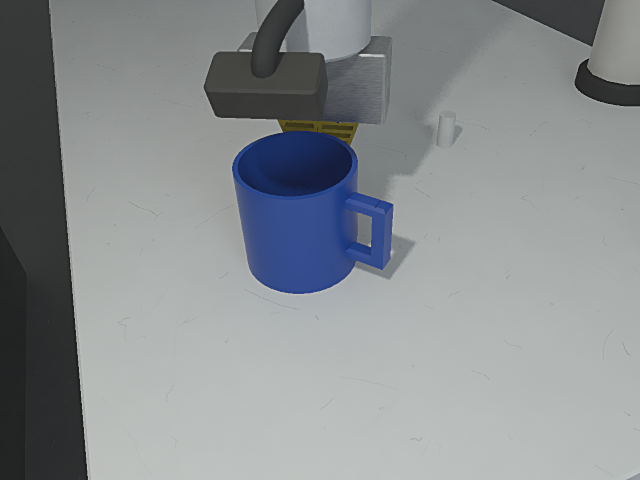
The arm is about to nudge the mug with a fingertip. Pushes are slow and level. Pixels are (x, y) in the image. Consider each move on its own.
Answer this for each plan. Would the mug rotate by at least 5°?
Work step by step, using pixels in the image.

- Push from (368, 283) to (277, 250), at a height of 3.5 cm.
Center of mass: (306, 221)
Looking along the push, its line passes 3.6 cm left of the center of mass.
Pushing on the left turns it clockwise.
Answer: Yes.

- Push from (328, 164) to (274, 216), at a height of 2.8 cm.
Center of mass: (306, 221)
Looking along the push, its line passes 2.8 cm right of the center of mass.
Pushing on the right turns it counterclockwise.
Answer: Yes.

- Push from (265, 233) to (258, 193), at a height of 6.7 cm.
Center of mass: (306, 221)
Looking along the push, its line passes 3.1 cm left of the center of mass.
Pushing on the left turns it clockwise.
Answer: Yes.

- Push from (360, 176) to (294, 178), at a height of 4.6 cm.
Center of mass: (306, 221)
Looking along the push, its line passes 3.6 cm right of the center of mass.
Pushing on the right turns it counterclockwise.
Answer: Yes.
